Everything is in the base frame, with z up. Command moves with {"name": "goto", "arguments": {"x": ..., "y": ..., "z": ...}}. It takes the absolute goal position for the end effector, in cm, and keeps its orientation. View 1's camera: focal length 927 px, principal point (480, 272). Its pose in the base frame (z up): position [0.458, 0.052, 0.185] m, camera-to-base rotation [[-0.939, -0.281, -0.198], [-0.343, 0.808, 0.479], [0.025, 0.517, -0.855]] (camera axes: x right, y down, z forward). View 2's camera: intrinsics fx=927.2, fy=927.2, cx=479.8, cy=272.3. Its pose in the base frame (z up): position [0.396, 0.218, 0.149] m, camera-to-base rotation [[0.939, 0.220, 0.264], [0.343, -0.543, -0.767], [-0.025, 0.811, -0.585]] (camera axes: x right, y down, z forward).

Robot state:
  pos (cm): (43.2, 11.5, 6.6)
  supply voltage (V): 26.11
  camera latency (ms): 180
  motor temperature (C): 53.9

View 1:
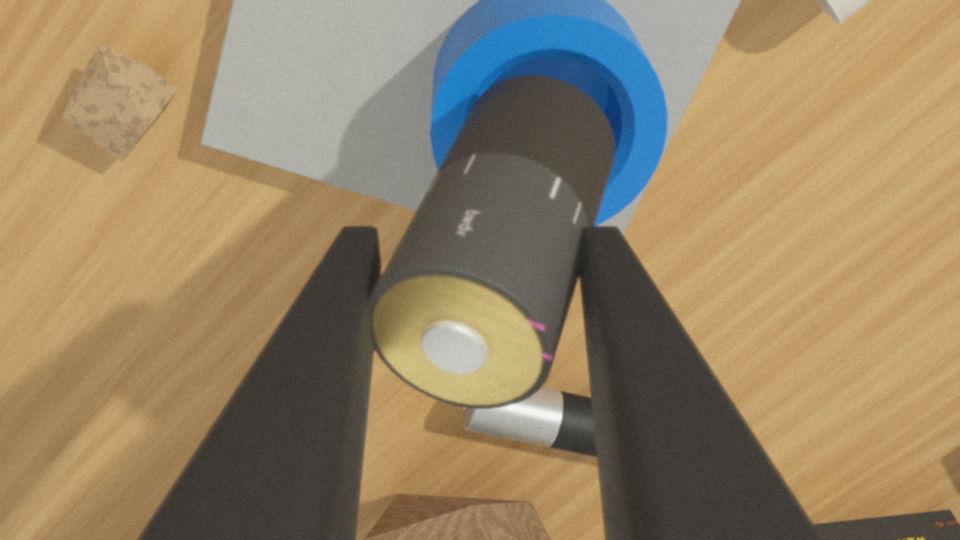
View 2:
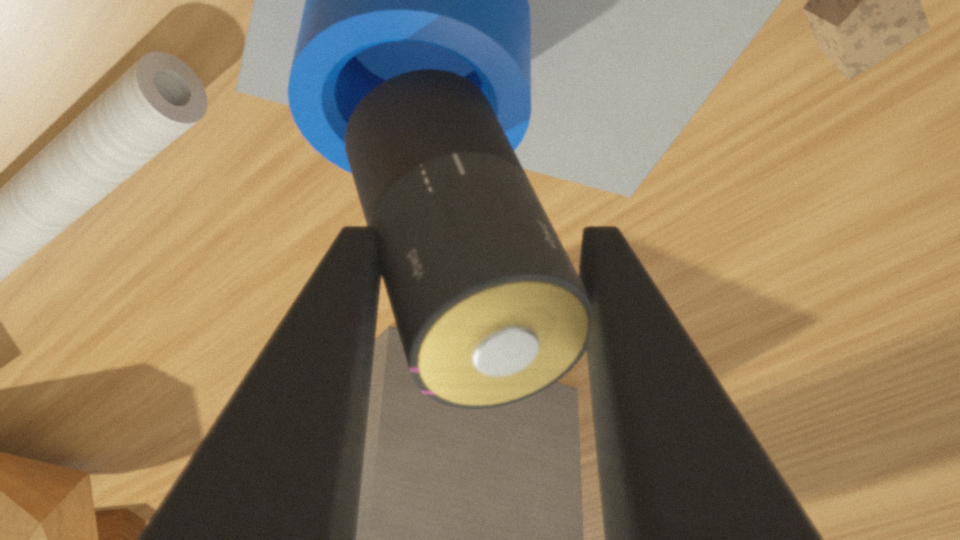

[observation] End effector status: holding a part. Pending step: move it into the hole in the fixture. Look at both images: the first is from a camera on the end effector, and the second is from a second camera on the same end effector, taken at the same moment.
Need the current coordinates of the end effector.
(43.2, 11.5, 6.6)

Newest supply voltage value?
26.11 V

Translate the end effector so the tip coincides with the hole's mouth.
{"name": "goto", "arguments": {"x": 43.0, "y": 11.5, "z": 6.0}}
